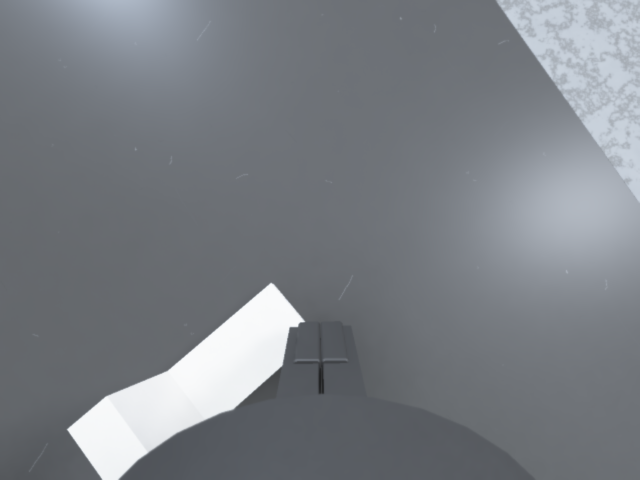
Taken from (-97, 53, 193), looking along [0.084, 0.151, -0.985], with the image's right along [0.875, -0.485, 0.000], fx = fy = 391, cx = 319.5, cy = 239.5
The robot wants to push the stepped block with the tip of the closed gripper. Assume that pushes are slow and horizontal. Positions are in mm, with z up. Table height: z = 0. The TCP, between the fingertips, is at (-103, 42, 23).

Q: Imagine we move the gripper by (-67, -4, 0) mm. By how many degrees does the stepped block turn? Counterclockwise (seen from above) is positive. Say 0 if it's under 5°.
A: -39

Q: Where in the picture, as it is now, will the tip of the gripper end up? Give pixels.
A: (182, 428)

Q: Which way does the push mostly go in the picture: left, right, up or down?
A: left
